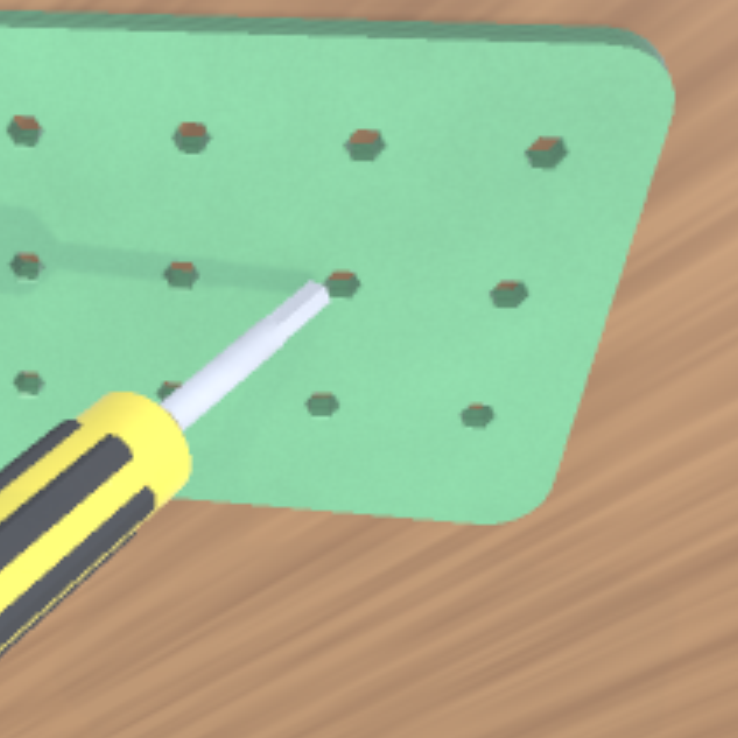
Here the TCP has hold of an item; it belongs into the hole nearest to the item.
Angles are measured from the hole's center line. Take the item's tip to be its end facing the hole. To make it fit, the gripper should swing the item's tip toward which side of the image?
Left

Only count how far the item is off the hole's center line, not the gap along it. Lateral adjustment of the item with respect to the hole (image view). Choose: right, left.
Right

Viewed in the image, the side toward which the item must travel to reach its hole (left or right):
Right
